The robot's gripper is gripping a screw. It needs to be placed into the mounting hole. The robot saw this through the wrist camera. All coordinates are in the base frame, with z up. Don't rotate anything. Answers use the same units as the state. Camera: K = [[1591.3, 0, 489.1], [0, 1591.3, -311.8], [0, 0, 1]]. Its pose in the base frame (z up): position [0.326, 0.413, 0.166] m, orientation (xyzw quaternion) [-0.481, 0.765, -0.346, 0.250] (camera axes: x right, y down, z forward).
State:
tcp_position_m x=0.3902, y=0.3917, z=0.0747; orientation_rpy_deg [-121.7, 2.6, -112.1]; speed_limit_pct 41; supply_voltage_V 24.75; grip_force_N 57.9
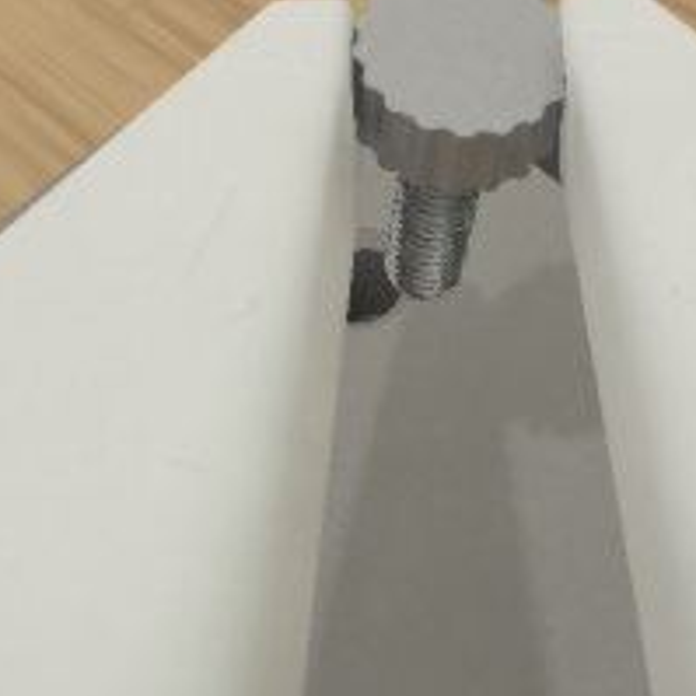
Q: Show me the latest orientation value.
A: [-121.7, 2.6, -112.1]
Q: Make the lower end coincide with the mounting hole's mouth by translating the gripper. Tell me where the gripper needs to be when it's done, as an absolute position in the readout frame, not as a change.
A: x=0.4055, y=0.3935, z=0.0508
